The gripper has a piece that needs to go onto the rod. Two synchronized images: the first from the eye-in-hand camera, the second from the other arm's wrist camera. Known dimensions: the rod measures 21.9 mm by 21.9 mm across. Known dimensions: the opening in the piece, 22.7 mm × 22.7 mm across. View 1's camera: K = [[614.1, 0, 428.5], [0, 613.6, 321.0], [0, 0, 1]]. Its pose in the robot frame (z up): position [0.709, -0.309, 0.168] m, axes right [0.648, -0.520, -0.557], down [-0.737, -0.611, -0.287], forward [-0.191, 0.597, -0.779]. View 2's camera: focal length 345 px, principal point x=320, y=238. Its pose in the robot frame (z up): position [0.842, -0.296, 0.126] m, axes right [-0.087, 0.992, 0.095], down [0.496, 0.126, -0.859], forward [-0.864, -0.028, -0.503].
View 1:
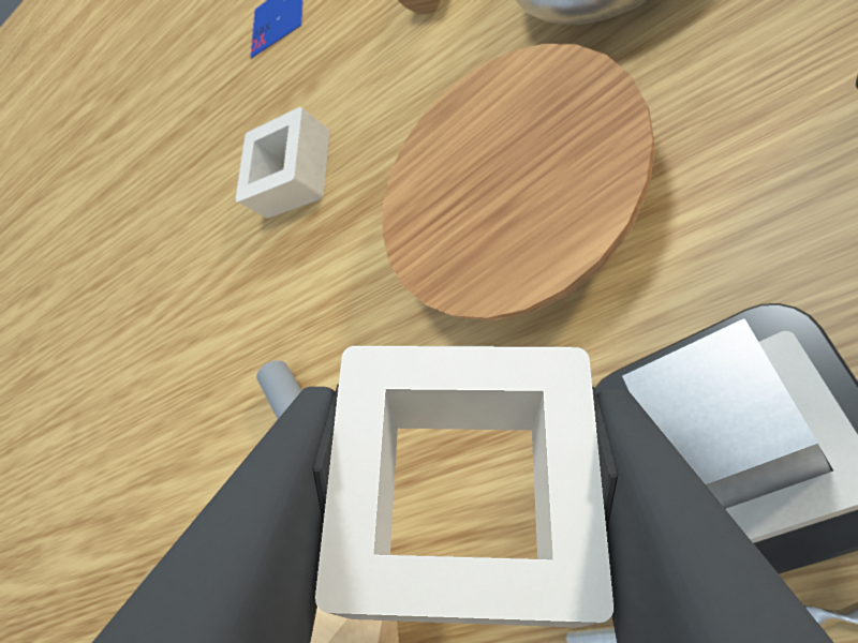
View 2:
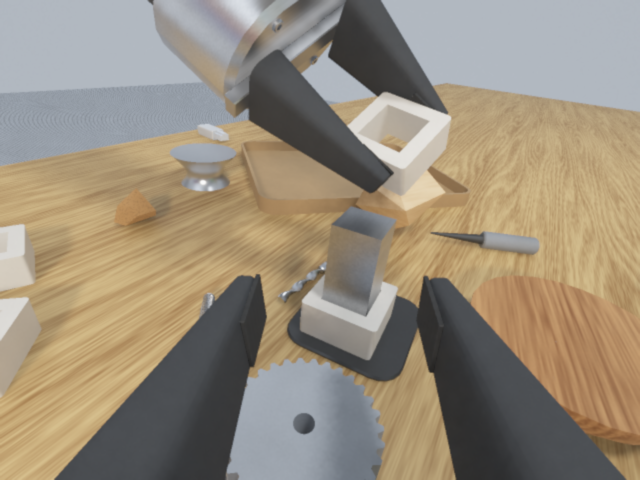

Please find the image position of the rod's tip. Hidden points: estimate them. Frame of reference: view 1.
x=710, y=406
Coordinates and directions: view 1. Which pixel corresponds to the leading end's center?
x=463, y=497
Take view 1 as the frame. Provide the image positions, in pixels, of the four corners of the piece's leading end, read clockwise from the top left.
x=361, y=390, x=570, y=392, x=588, y=627, x=340, y=619
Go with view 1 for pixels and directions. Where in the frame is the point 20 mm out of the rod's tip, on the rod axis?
x=681, y=380
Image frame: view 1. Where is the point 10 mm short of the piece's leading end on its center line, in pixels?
x=463, y=482
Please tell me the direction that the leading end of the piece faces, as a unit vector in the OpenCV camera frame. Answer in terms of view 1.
[0.05, 0.47, 0.88]
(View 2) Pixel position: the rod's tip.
x=365, y=221
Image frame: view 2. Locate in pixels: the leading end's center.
x=392, y=156
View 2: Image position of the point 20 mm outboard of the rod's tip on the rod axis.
x=373, y=177
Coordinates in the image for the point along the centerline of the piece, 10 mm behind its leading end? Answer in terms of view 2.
x=393, y=140
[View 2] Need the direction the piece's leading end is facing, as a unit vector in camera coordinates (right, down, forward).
[0.17, 0.52, 0.84]
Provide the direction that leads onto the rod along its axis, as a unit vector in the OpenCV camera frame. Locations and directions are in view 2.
[-0.09, 0.86, 0.50]
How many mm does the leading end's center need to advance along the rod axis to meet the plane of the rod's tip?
19 mm
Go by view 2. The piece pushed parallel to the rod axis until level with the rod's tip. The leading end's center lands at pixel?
x=385, y=192
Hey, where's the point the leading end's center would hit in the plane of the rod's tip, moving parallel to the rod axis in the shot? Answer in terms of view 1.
x=516, y=503
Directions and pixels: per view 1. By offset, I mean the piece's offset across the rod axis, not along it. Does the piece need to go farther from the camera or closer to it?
Closer to the camera, by 27 mm.
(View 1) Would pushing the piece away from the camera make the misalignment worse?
Yes
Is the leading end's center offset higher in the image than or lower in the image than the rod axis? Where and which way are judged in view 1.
lower
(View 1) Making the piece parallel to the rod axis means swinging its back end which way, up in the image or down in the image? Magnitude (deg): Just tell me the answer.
18.9° down
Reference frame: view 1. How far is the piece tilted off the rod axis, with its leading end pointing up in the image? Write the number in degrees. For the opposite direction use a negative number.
-18.9
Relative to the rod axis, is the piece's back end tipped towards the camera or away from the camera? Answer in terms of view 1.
towards
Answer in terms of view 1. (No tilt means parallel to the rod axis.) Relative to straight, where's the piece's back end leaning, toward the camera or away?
It's leaning toward the camera.
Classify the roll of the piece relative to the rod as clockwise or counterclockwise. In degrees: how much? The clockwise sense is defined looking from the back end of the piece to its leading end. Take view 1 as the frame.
16.7° clockwise
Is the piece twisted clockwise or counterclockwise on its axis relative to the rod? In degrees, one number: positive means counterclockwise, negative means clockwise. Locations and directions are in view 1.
-16.7
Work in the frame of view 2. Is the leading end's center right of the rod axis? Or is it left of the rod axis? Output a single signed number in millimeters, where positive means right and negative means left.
7
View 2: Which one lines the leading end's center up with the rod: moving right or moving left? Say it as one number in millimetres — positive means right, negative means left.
-7
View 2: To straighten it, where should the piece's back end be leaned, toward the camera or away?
It should be leaned away from the camera.
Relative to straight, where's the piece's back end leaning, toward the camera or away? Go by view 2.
It's leaning toward the camera.
